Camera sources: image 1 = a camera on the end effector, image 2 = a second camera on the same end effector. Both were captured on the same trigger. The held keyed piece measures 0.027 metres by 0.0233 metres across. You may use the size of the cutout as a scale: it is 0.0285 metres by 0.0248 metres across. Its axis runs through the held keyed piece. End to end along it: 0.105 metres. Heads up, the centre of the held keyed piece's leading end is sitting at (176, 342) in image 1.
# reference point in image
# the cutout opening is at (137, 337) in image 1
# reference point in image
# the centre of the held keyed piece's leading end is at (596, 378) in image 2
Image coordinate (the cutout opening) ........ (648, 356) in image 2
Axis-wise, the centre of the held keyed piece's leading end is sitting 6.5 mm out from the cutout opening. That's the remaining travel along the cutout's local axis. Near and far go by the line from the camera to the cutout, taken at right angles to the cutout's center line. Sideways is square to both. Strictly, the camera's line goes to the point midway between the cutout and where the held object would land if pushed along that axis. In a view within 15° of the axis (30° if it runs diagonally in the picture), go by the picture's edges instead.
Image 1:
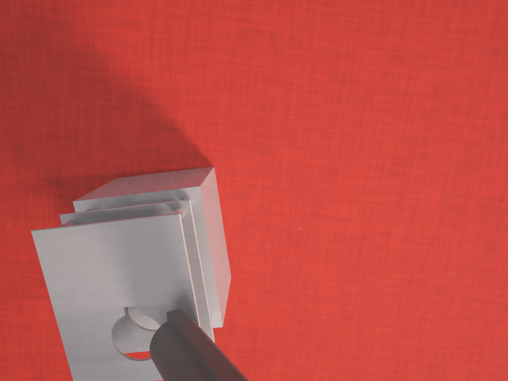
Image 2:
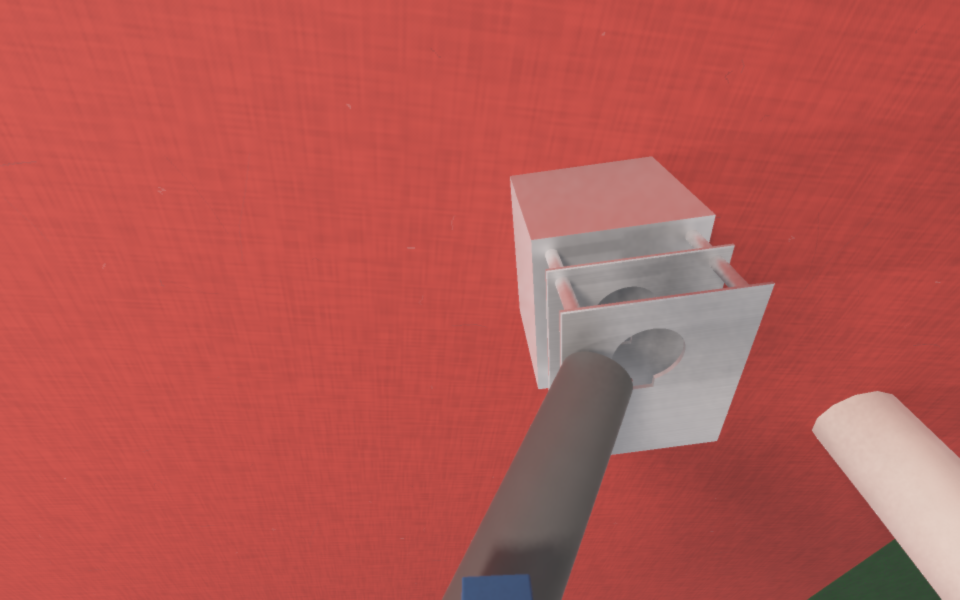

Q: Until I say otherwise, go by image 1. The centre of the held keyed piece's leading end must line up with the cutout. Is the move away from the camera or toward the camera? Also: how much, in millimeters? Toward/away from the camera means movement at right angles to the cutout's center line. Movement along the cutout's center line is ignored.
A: 10.1 mm away

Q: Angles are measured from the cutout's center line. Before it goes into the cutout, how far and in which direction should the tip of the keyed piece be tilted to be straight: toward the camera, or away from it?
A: 19° toward the camera

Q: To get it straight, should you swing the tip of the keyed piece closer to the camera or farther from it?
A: closer

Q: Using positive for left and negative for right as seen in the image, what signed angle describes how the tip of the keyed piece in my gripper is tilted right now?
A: 27°

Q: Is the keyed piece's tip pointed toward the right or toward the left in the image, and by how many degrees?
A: Toward the left, 27°

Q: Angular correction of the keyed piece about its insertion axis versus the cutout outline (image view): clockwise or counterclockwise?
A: counterclockwise

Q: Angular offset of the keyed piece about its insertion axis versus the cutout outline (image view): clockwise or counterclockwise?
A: clockwise

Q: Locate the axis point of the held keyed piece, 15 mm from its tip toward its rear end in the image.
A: (188, 360)

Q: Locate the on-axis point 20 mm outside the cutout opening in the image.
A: (121, 368)

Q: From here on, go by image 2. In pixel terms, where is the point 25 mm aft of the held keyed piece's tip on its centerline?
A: (569, 440)

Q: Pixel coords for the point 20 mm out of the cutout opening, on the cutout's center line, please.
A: (673, 403)

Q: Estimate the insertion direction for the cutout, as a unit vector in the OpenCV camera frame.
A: [-0.07, -0.61, 0.79]

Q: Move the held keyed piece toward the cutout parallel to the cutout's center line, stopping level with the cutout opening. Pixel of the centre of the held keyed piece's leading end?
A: (590, 364)

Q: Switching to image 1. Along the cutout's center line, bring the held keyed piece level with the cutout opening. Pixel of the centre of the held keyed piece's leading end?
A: (179, 333)
